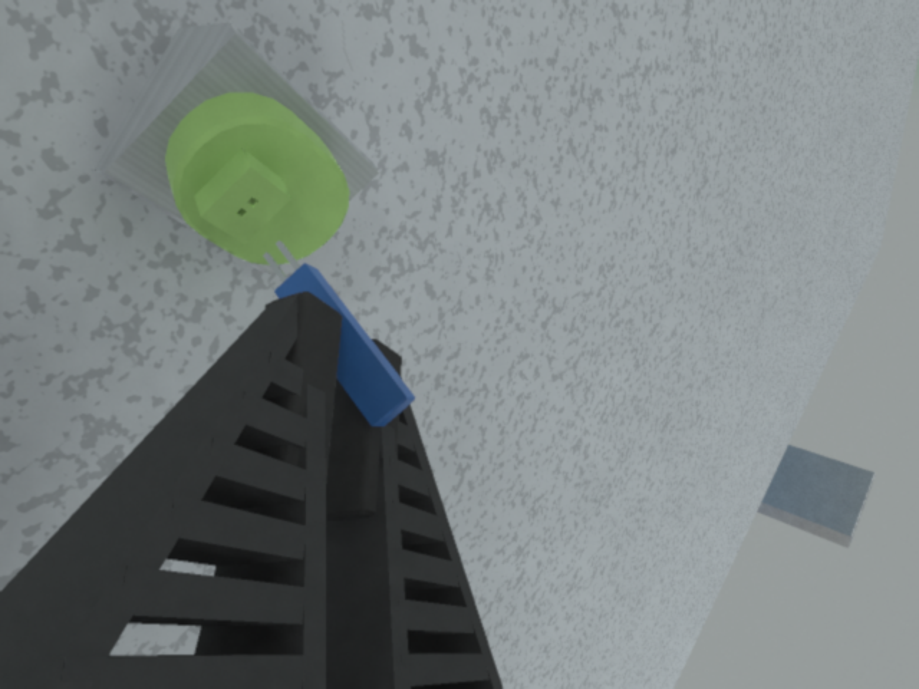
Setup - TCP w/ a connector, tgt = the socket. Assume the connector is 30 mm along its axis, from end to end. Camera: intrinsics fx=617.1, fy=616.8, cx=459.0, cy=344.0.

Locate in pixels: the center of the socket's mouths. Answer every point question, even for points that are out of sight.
(247,207)

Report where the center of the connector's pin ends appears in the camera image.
(272,248)

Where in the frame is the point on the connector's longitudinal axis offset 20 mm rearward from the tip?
(350,353)

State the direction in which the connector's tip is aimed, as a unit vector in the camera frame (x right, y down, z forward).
[-0.61, -0.75, 0.25]

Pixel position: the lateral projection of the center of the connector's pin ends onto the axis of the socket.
(268,260)

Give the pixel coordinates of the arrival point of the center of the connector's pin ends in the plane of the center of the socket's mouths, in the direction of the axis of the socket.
(250,195)

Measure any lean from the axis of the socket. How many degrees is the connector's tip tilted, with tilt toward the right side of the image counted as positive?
-12°

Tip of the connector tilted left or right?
Left

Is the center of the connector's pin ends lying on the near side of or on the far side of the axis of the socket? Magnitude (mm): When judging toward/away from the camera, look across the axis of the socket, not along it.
Near side, 1.8 mm

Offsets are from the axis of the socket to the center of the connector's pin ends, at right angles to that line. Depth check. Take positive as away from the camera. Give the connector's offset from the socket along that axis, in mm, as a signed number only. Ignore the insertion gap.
-1.8

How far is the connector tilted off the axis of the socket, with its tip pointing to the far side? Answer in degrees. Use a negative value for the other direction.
-20

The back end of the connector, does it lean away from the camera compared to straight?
Yes

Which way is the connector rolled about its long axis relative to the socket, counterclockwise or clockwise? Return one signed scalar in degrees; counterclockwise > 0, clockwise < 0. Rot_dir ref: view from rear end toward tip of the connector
-3

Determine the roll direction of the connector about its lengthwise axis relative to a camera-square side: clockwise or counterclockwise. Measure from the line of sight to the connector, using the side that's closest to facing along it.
Counterclockwise
